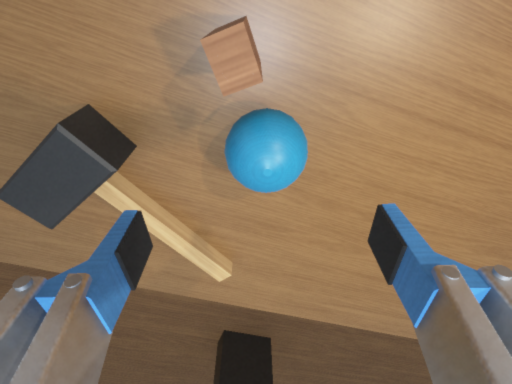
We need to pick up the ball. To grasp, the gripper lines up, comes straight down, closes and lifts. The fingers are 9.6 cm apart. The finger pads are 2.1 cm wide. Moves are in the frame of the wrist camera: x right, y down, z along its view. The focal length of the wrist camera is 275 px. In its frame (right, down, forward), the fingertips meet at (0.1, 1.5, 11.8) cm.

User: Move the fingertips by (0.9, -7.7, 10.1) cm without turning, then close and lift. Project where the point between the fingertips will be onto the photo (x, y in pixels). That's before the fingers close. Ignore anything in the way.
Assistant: (268, 113)

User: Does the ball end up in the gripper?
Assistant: No.

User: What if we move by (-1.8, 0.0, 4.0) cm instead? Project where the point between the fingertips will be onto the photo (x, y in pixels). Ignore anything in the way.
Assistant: (227, 217)

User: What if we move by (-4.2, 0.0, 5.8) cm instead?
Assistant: (192, 214)

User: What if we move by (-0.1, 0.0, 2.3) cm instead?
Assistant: (257, 219)

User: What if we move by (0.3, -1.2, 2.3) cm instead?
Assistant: (264, 196)

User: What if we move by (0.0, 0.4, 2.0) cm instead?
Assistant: (258, 229)

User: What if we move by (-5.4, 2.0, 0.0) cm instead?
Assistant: (134, 272)

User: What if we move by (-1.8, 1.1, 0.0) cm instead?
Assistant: (216, 251)

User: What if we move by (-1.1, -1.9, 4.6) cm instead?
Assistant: (239, 184)
